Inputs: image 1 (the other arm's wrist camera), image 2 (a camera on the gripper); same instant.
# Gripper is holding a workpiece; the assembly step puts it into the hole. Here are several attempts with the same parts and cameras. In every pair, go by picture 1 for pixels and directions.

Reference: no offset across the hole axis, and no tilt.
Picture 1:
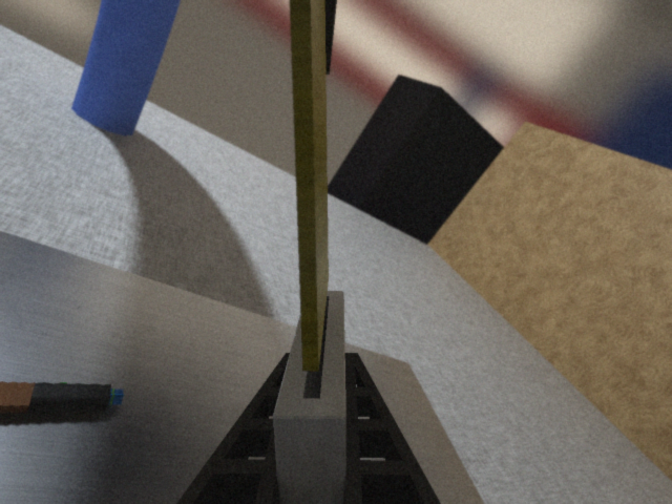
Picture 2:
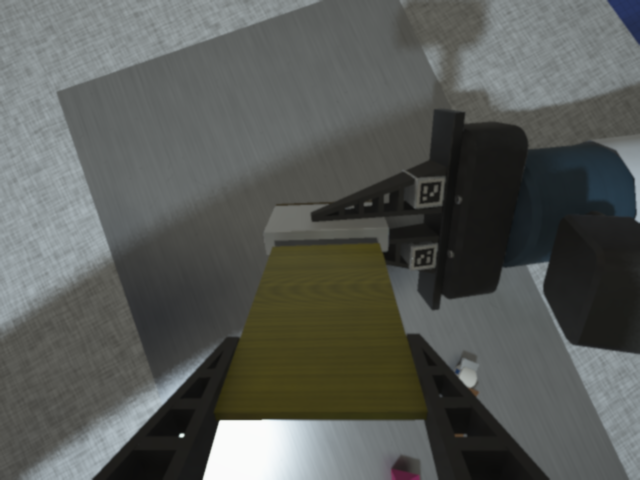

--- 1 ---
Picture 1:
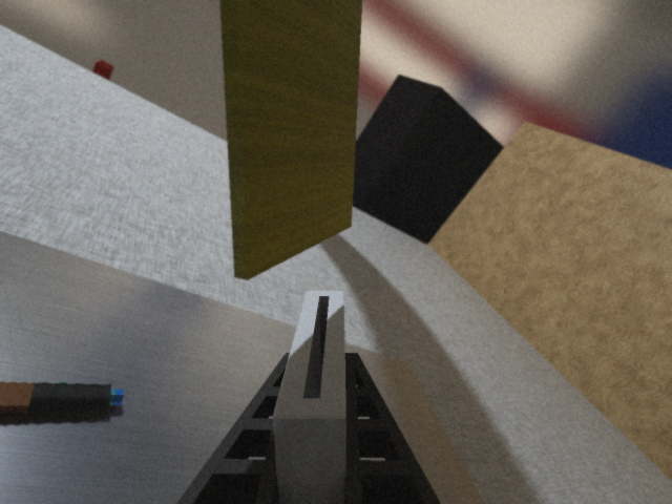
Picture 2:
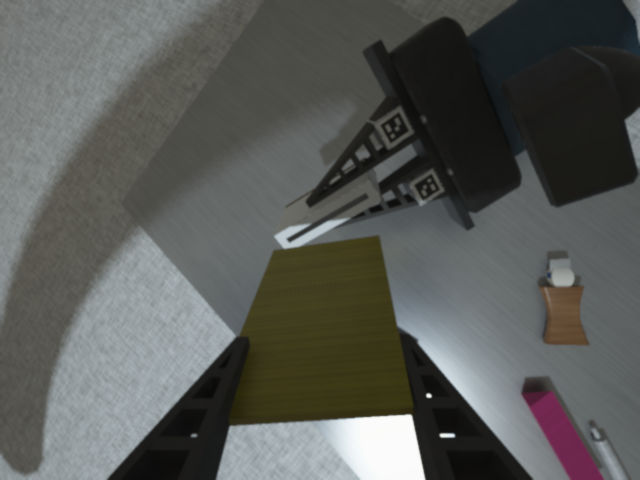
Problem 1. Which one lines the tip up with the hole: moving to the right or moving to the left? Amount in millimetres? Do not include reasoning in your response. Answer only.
3 mm right
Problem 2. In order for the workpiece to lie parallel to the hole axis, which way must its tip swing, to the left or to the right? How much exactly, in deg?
2° right
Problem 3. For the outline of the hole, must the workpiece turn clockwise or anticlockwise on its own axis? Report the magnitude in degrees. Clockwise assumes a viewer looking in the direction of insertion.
23° anticlockwise
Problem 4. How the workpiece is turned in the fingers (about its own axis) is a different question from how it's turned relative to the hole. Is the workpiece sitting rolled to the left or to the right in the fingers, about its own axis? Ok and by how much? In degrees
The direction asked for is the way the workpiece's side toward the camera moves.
8° right
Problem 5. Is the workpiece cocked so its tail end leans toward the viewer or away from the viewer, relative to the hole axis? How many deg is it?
2° toward
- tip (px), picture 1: [308, 245]

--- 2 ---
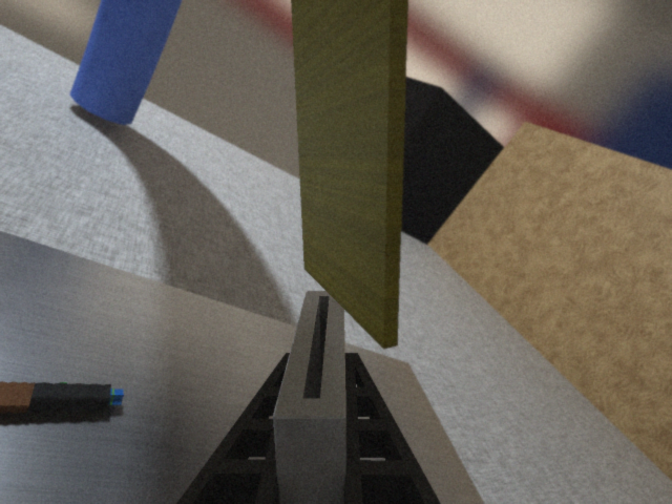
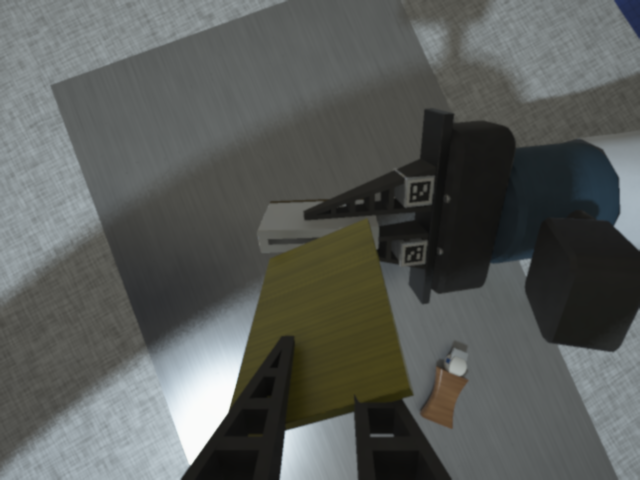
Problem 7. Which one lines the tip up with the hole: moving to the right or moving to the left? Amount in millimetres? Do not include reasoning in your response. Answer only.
6 mm left
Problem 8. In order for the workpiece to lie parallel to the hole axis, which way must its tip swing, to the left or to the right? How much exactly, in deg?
1° left
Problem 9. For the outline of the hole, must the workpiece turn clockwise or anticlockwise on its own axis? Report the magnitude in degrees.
23° clockwise
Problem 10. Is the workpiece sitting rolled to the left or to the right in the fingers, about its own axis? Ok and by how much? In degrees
23° right
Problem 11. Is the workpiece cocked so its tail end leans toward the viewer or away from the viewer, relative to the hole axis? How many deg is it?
1° toward
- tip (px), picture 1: [338, 298]

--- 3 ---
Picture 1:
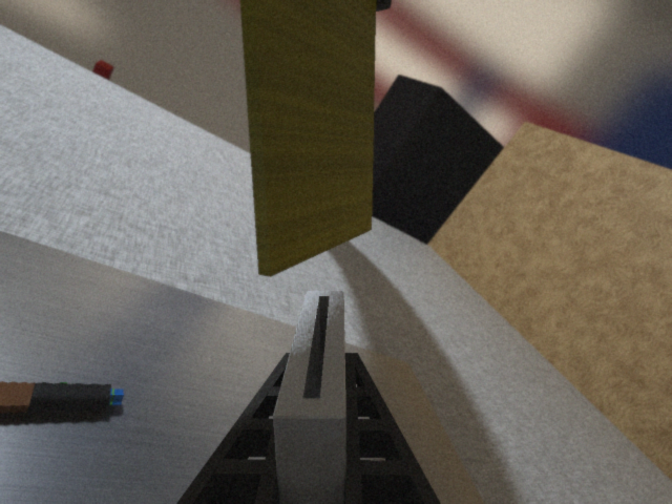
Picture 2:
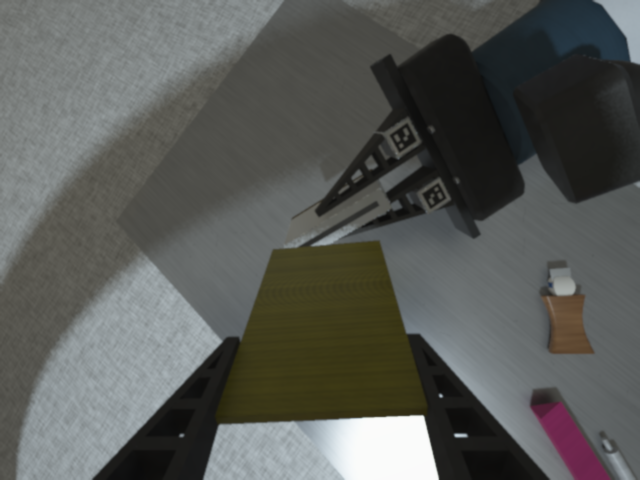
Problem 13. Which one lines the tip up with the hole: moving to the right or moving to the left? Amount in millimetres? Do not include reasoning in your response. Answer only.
3 mm left
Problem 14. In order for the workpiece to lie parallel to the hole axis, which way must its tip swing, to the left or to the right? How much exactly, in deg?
0°
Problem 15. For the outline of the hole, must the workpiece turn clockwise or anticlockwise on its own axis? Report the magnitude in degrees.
27° anticlockwise
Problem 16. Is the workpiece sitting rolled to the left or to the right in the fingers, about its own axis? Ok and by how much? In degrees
3° right
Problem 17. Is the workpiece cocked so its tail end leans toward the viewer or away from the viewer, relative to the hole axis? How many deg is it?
0°
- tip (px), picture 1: [328, 247]

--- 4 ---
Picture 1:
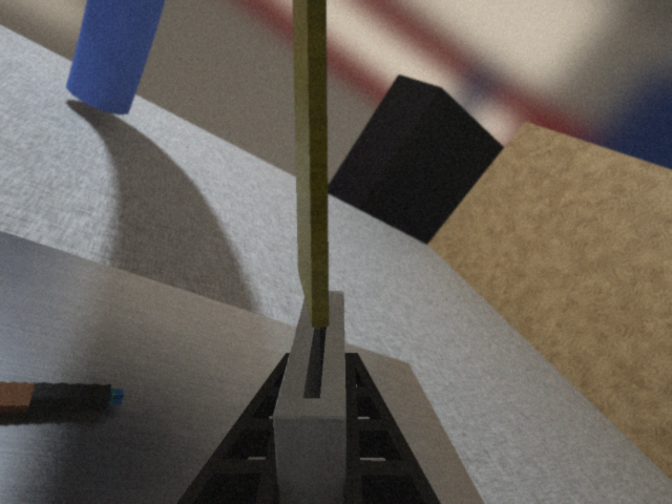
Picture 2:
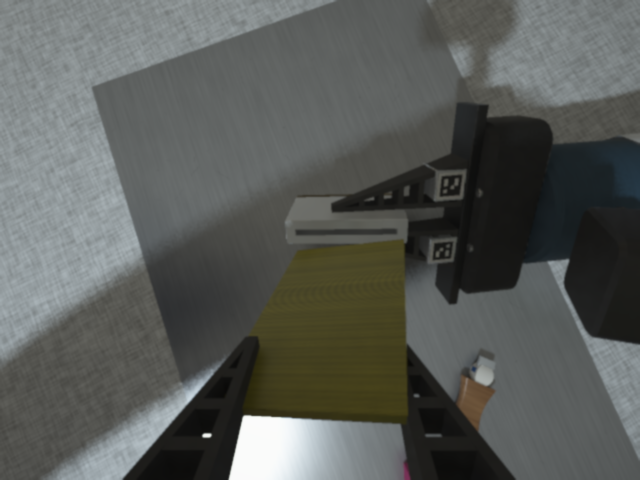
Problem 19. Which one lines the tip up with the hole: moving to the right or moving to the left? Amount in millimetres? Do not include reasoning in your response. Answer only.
3 mm right
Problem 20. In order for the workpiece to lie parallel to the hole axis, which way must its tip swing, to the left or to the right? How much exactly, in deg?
1° right
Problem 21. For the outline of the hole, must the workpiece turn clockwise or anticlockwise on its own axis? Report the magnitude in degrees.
10° clockwise
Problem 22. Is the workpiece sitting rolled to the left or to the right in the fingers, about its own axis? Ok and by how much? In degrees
10° right
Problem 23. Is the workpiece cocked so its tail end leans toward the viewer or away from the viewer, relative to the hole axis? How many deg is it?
7° away
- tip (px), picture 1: [309, 291]
